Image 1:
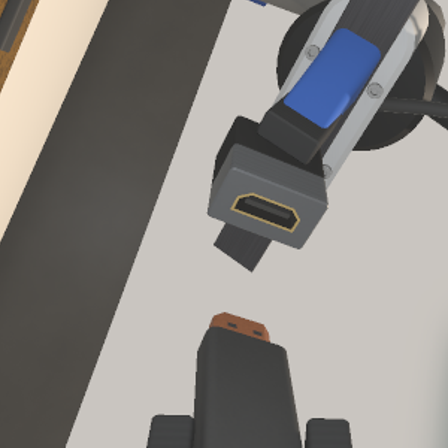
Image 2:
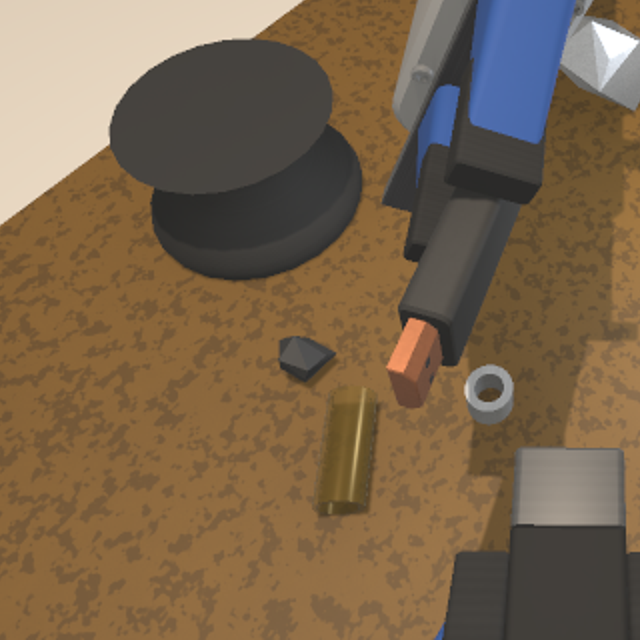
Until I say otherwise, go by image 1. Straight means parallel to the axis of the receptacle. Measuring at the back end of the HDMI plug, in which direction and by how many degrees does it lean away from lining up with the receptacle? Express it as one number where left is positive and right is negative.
-5°
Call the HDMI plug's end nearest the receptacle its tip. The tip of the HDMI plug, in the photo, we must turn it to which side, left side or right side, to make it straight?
right
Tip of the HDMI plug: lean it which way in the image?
Right
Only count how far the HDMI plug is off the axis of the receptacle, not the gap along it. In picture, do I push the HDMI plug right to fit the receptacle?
Yes
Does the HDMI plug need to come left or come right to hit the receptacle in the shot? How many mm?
Right, 5 mm
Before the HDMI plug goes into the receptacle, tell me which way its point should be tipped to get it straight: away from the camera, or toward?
Toward
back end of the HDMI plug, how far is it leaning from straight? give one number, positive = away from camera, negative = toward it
-14°
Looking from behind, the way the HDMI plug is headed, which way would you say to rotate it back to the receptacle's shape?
Clockwise.
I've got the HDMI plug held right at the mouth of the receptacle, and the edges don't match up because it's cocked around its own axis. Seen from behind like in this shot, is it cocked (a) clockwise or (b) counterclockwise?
b
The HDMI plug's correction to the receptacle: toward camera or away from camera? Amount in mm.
Toward camera, 26 mm.
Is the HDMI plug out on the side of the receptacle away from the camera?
Yes
